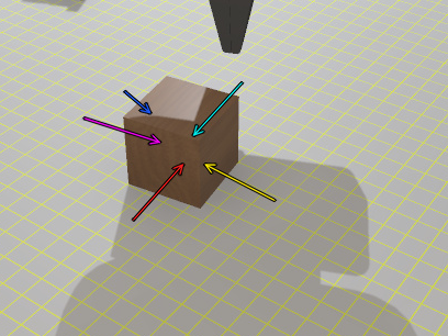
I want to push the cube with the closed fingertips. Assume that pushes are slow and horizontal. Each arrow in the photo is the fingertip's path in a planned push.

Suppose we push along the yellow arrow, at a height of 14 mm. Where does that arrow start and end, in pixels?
From [274, 200] to [205, 164]

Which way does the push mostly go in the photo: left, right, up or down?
left

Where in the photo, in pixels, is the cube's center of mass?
[183, 140]

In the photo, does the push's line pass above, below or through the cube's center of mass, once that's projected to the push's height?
Through it

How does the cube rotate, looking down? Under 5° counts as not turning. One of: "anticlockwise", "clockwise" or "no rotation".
no rotation
